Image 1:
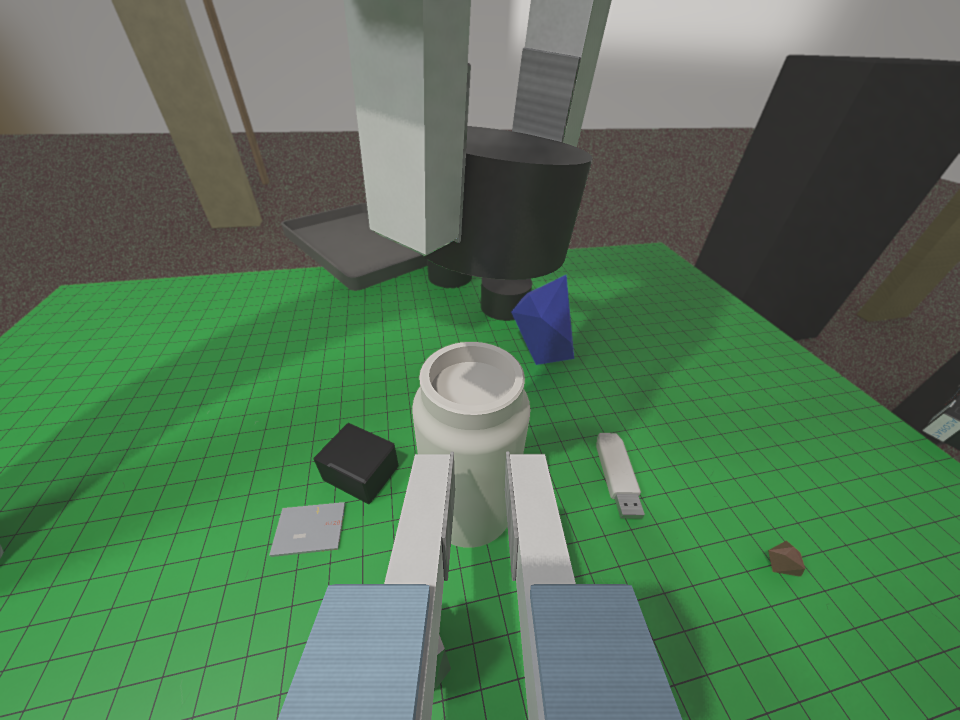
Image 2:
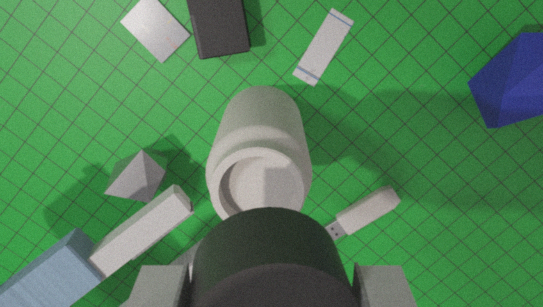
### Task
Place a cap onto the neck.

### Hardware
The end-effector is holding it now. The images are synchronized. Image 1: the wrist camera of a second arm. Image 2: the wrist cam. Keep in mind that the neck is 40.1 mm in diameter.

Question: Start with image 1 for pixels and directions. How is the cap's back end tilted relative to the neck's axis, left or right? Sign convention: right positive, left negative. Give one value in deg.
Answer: 5

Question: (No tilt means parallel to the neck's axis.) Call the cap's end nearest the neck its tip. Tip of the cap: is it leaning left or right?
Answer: Left.

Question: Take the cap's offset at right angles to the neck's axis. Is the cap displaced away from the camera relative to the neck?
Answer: Yes

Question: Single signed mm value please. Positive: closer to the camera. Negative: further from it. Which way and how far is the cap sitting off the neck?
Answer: -2.2

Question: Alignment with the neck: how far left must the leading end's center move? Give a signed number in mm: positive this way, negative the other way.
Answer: 3.9

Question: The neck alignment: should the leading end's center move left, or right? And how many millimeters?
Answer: 3.9 mm left

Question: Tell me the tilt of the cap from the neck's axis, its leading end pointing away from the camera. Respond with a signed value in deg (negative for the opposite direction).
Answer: -3

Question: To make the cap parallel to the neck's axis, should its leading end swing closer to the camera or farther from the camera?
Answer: Farther

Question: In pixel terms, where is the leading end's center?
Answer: [488, 244]

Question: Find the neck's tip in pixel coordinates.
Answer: [472, 373]

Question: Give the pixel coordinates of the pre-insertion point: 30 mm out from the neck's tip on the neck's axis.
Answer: [474, 306]

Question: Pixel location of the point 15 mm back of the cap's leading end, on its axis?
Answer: [496, 191]

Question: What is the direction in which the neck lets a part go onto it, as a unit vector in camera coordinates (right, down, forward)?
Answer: [-0.03, 0.75, 0.66]

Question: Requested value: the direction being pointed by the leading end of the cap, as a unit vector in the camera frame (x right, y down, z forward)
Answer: [-0.12, 0.78, 0.62]

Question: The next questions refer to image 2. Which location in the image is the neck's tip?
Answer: [257, 193]

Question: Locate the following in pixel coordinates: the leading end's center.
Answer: [266, 269]

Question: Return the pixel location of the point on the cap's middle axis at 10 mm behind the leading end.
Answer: [269, 291]

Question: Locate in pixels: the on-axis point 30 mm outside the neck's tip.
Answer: [255, 230]

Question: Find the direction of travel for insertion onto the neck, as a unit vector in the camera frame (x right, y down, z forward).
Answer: [0.00, -0.36, 0.93]

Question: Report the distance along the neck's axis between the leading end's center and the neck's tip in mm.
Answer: 50.6 mm

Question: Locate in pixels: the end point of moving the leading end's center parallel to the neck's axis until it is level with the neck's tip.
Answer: [267, 197]

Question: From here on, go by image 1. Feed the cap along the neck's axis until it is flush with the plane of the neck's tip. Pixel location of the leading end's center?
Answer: [482, 369]

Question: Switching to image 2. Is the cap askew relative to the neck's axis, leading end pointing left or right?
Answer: Left

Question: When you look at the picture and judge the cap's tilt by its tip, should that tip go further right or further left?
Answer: The tip should go further right.
